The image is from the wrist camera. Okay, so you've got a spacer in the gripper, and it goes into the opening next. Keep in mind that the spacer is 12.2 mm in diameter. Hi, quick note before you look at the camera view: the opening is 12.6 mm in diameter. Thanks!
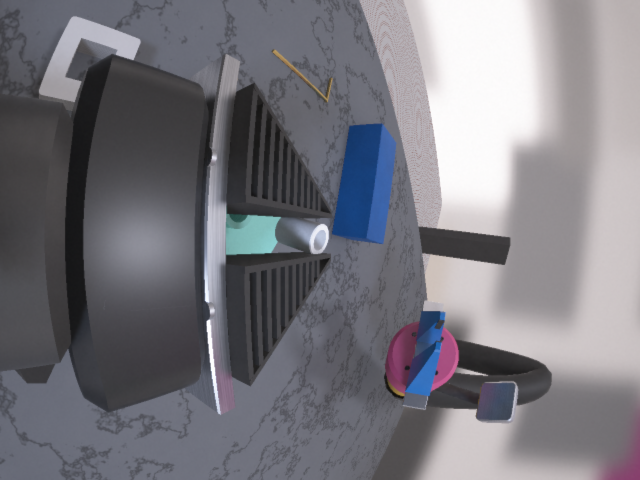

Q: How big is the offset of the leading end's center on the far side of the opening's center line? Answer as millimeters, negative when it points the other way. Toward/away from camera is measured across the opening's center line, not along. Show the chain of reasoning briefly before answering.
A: Leading end at [285, 229], opening at [239, 208]
Gap along the axis ≈ 25.7 mm
Pushed straight in, it lands at [243, 223]
Its miss has a component of 6.1 px away from the camera
Scale that way ≈ 1.62 px/mm
Offset = 6.1 / 1.62 = 3.8 mm
Answer: +3.8

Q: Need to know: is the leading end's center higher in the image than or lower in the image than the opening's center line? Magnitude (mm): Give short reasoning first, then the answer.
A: Leading end at [285, 229], opening at [239, 208]
Gap along the axis ≈ 25.7 mm
Pushed straight in, it lands at [243, 223]
Its miss has a component of 14.4 px down in the image
Scale that way ≈ 2.17 px/mm
Offset = 14.4 / 2.17 = 6.6 mm
Answer: 6.6 mm lower
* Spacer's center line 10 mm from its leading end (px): [304, 235]
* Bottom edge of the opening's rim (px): [237, 222]
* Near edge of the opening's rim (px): [228, 207]
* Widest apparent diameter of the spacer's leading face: 30 px
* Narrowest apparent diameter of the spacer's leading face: 19 px
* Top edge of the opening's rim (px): [240, 195]
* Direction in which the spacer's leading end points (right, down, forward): [-0.81, -0.26, 0.52]
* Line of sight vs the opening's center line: 40°
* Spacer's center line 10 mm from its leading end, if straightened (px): [305, 231]
